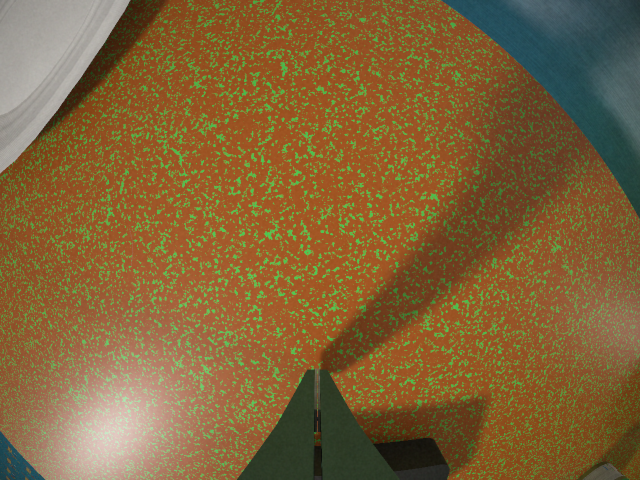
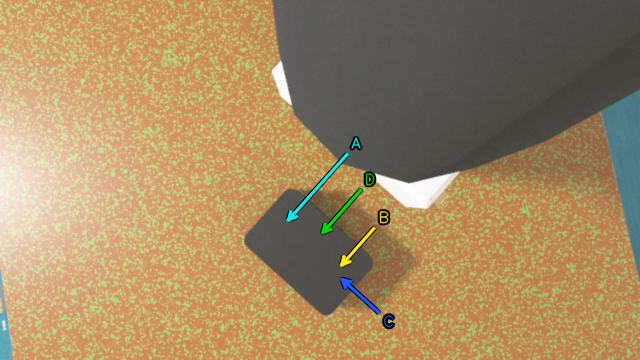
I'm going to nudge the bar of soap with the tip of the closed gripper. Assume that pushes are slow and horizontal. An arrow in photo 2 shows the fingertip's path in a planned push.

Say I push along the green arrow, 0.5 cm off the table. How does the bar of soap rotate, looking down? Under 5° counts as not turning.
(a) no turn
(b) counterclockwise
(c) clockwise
a
